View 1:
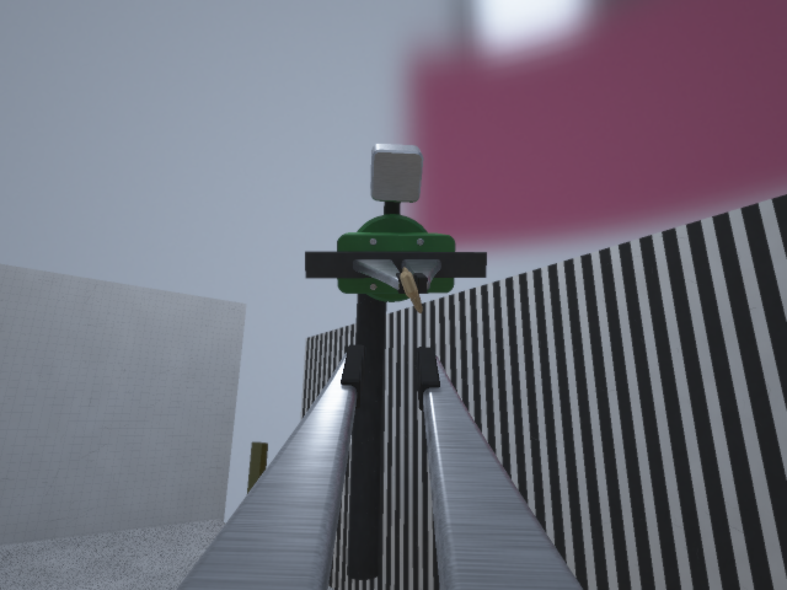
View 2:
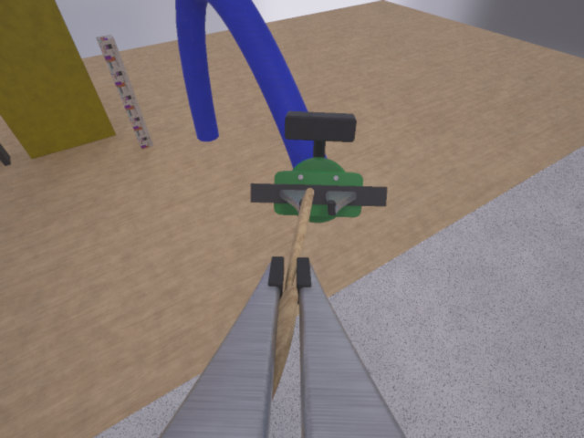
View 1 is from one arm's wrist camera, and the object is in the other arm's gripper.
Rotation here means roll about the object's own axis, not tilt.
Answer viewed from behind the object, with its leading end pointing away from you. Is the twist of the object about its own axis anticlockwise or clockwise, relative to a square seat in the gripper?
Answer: Clockwise
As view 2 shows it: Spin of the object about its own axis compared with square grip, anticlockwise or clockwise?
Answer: Clockwise
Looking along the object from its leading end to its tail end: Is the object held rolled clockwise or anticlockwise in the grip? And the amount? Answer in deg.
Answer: Anticlockwise, 20°
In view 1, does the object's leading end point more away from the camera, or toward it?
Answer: Toward
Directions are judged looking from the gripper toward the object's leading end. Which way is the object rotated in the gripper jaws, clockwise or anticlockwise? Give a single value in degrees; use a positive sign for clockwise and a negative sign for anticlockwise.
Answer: 20
